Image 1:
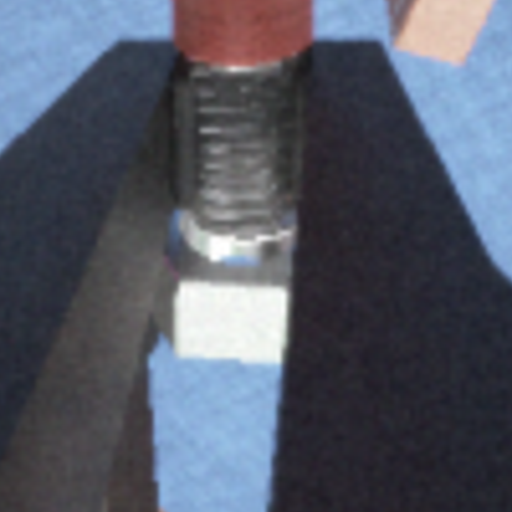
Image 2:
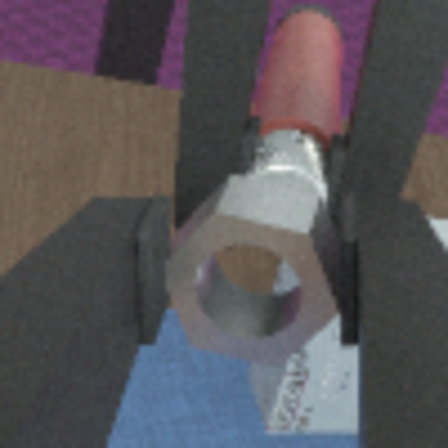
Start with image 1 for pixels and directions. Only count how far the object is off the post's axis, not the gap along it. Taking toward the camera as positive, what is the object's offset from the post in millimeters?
-5 mm
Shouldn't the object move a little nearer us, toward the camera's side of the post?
Yes
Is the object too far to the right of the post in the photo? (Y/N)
N
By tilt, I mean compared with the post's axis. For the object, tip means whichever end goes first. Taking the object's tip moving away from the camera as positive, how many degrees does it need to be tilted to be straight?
12°
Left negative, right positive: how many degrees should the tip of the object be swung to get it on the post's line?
-4°
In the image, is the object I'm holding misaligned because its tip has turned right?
Yes
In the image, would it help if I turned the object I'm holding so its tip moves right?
No
